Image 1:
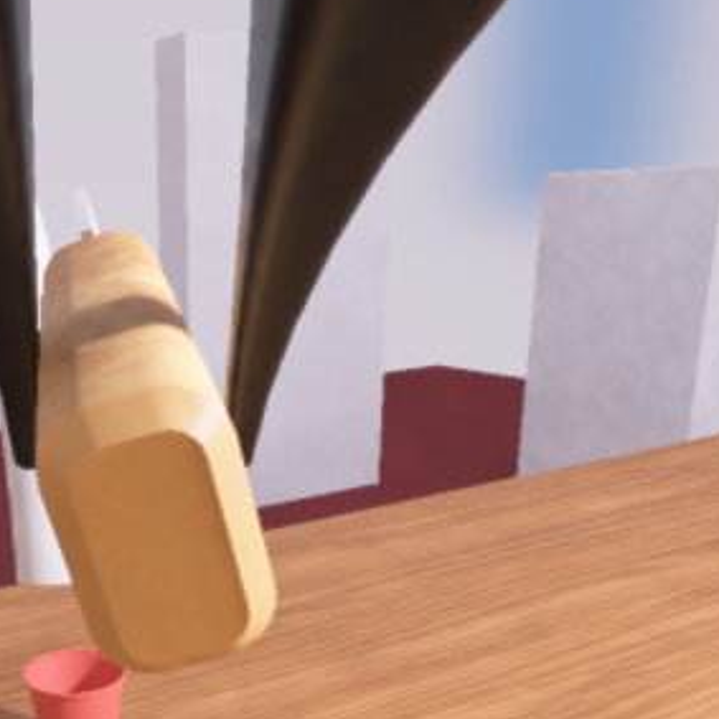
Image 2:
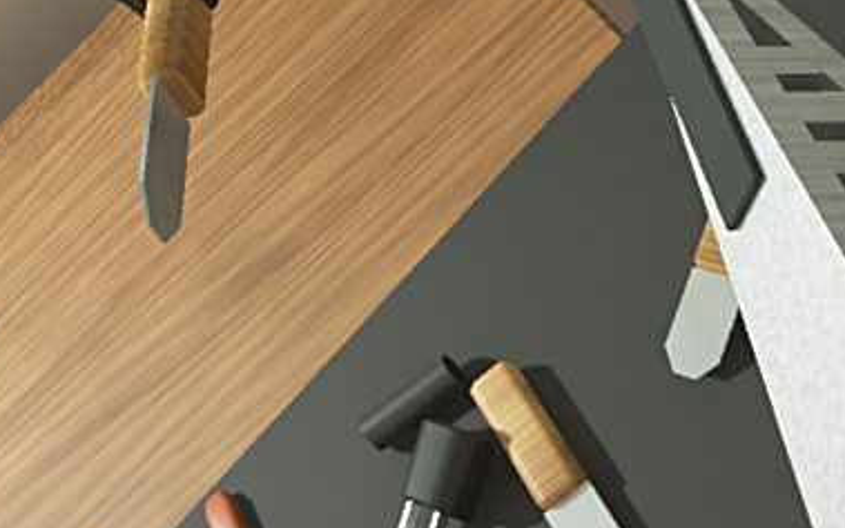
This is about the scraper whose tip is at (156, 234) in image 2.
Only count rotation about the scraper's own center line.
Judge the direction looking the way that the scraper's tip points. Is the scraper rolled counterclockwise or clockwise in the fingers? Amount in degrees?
Counterclockwise, 17°

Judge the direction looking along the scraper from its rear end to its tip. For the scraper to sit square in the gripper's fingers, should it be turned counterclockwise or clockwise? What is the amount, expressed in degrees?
Clockwise, 17°

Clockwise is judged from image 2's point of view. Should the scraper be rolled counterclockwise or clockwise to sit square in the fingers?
Counterclockwise

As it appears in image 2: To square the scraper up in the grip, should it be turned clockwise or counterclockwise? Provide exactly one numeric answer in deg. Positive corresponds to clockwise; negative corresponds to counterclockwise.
-17

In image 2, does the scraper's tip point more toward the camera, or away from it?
Toward
